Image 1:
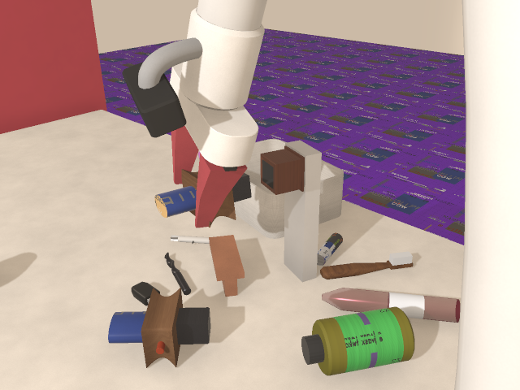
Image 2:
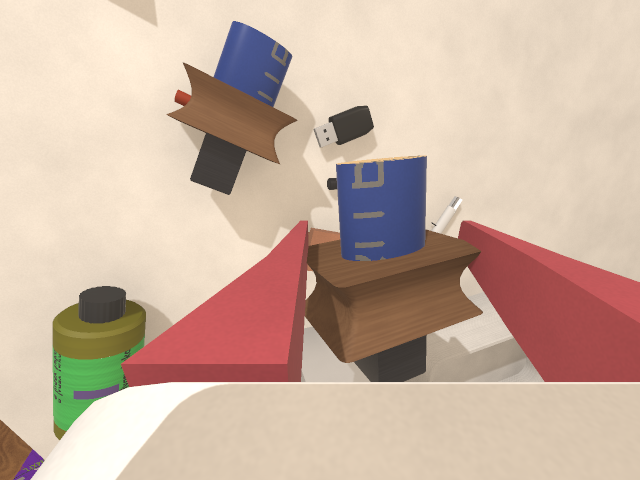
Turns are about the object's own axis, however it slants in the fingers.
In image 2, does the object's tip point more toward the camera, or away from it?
Away
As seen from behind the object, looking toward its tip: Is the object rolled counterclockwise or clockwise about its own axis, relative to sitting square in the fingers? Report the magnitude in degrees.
23 degrees counterclockwise
